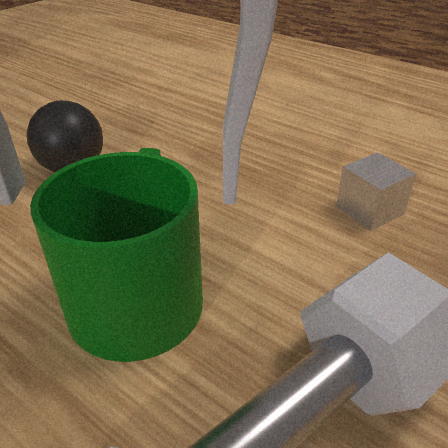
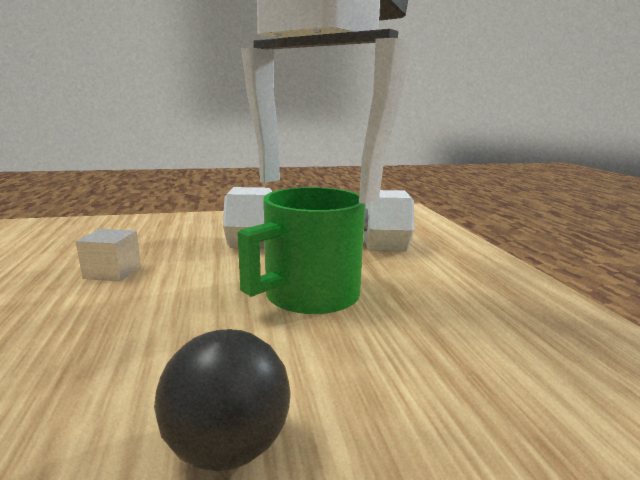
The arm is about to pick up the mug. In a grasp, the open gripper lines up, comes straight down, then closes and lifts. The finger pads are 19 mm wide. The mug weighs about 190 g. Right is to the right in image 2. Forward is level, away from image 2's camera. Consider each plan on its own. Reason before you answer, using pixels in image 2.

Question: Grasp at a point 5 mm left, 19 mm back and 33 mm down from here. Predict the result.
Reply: Open fingertips: [264, 226] and [358, 254]
Their height above the table: 49 mm
Way in: clear.
The fingers overlap it by 29 mm from their tips.
Width at the pads: 74 mm
Once gripped, the pads press on it about 10° from head-on.
Weight: about 190 g
Center of mass: [308, 255], 7 mm horizontally from the middle of where it's gripped
The pads can hold that.
Answer: It's held firmly, and lifts cleanly.

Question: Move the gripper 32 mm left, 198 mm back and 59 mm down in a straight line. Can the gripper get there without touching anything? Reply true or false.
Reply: Path of the gripper's tip: [315, 189] to [218, 468]
Height above the table: 82 mm to 23 mm
After 30 mm, a finger hits the mug at [270, 197].
Answer: false

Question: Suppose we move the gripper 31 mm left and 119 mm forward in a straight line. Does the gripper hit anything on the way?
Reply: Path of the gripper's tip: [315, 189] to [286, 164]
Height above the table: 82 mm to 82 mm
Nothing is in the way.
Answer: No.

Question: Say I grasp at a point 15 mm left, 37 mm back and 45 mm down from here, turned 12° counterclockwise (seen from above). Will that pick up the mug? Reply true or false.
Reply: Open fingertips: [240, 251] and [352, 276]
Their height above the table: 37 mm
Way in: clear.
The fingers overlap it by 41 mm from their tips.
Width at the pads: 55 mm
Once gripped, the pads press on it head-on.
Weight: about 190 g
Center of mass: [308, 255], 27 mm horizontally from the middle of where it's gripped
The pads can hold that.
Answer: true

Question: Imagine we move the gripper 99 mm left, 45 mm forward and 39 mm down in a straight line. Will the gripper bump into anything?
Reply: Path of the gripper's tip: [315, 189] to [204, 219]
Height above the table: 82 mm to 43 mm
After 15 mm, a finger hits the mug at [356, 204].
Answer: Yes.

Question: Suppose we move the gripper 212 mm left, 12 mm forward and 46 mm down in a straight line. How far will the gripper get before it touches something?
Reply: Path of the gripper's tip: [315, 189] to [57, 235]
Height above the table: 82 mm to 36 mm
After 54 mm, a finger hits the mug at [286, 207].
Answer: About 54 mm
